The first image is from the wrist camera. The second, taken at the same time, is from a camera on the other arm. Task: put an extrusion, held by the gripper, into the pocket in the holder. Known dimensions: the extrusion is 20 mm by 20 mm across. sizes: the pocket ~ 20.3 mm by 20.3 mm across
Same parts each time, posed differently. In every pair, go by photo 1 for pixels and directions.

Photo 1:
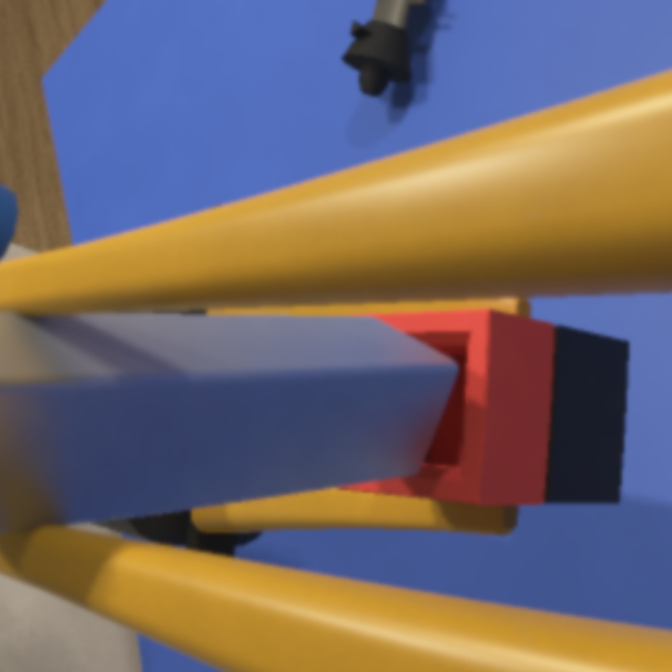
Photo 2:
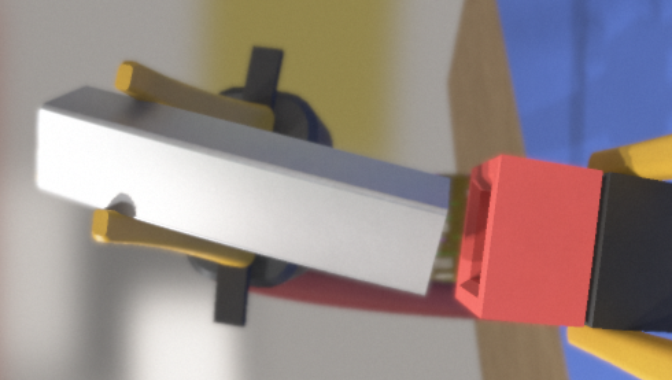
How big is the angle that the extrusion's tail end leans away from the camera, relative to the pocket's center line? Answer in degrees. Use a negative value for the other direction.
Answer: -4

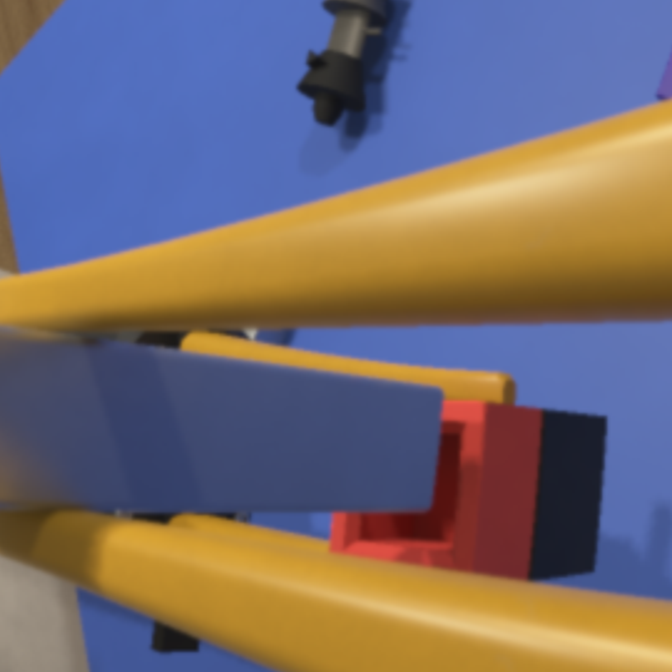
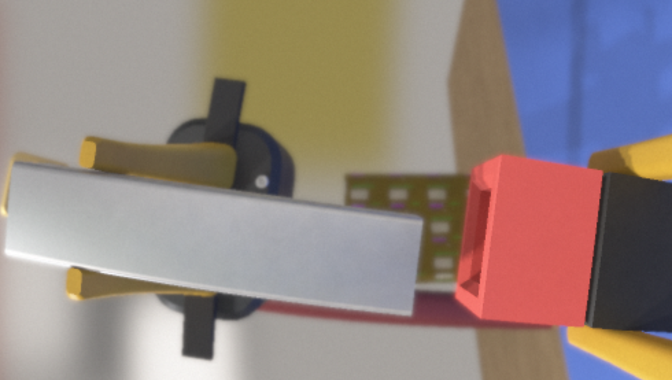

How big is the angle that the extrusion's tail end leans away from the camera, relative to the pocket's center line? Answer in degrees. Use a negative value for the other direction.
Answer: 0
